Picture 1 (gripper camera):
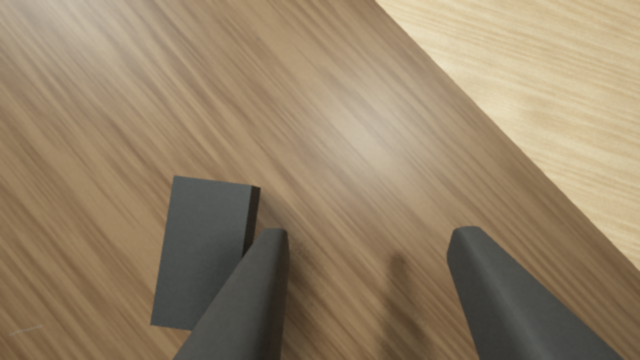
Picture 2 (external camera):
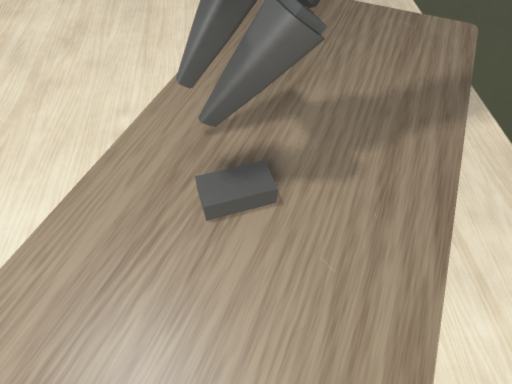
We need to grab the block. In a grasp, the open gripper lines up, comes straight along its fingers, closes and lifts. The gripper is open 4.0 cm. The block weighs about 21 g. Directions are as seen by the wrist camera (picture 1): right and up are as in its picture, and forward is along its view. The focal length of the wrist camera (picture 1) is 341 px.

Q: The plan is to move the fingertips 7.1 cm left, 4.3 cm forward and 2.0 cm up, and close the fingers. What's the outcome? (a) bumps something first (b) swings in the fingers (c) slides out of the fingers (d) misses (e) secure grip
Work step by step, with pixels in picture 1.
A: Open fingertips: (110, 168) and (216, 167)
Their height above the table: 0.9 cm
Way in: a finger hits the block at (221, 206).
Answer: a
